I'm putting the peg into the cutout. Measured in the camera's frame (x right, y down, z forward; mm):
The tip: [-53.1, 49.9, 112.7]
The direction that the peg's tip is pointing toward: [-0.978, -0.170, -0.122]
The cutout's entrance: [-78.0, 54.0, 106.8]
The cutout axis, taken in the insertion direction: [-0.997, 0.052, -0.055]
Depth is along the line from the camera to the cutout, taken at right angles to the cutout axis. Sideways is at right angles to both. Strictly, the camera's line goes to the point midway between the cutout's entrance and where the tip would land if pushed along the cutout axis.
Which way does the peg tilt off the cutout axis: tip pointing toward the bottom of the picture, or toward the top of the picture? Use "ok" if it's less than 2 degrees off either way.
Up
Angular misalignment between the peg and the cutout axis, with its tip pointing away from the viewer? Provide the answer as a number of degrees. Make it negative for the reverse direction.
-9
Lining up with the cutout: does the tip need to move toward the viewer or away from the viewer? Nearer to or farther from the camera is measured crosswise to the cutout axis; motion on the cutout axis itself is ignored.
Toward
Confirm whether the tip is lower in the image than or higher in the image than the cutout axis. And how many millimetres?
4.4 mm higher
